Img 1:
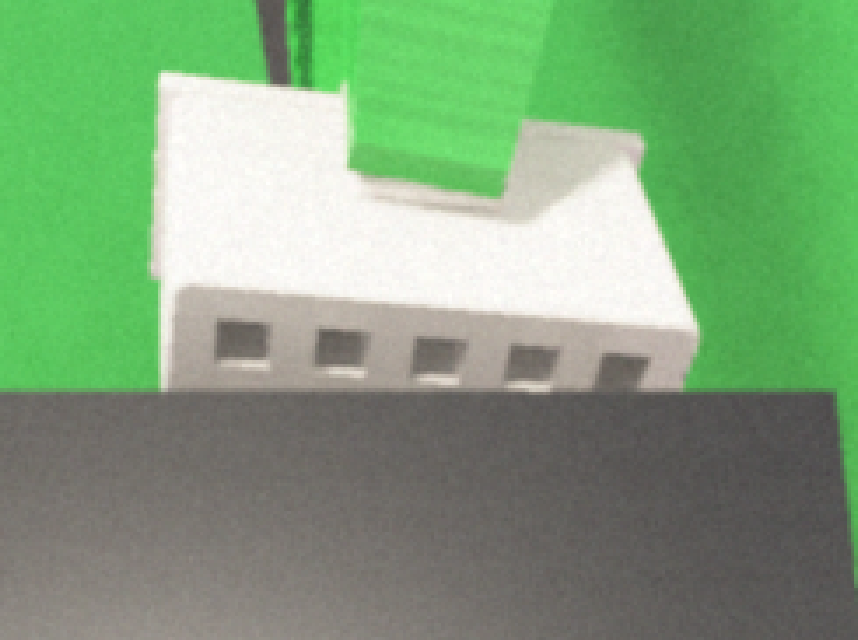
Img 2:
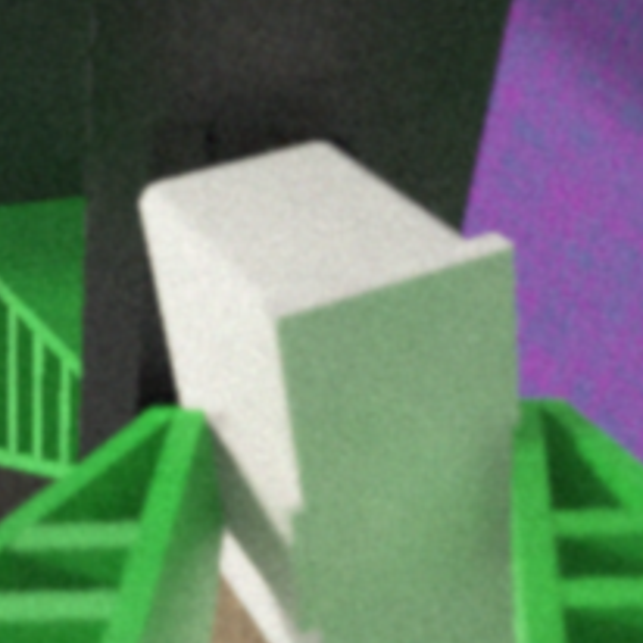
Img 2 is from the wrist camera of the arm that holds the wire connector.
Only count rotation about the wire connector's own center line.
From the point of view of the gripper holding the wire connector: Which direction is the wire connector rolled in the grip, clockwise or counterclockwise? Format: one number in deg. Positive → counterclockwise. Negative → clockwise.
2
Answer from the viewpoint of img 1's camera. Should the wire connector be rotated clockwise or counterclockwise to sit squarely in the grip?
counterclockwise
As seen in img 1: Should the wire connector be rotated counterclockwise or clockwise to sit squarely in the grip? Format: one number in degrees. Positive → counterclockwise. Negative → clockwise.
2
